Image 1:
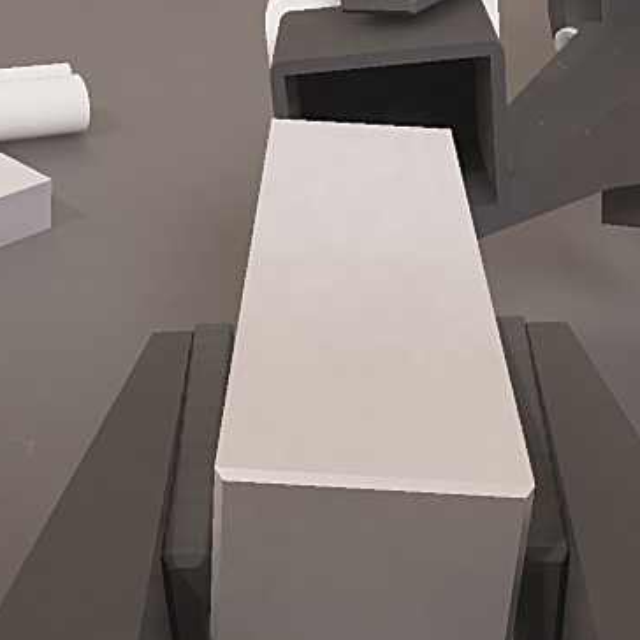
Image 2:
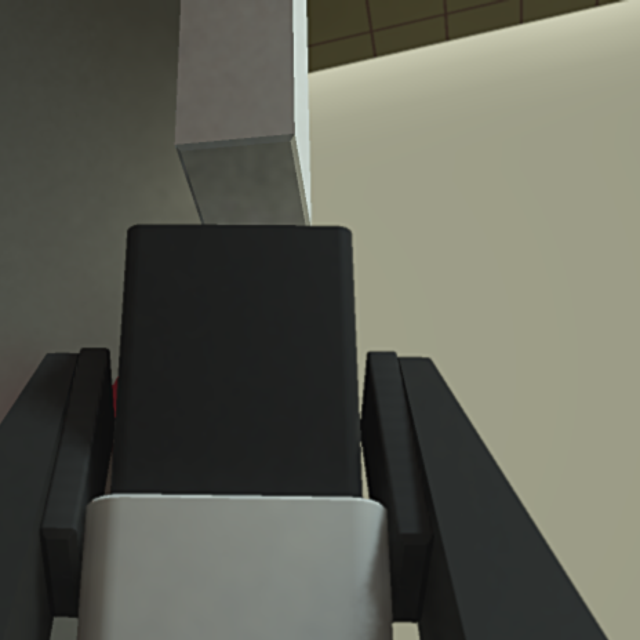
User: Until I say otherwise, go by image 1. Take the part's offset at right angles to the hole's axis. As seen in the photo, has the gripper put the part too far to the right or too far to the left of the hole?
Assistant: It has put it too far to the left.

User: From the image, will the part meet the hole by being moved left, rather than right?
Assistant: No

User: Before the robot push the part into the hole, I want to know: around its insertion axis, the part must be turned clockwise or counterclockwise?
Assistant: Counterclockwise

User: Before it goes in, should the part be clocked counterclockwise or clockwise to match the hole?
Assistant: counterclockwise

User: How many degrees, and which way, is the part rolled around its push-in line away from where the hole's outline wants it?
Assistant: 9° clockwise.

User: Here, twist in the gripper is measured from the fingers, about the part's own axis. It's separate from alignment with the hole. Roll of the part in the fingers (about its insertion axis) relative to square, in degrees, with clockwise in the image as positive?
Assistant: 5°
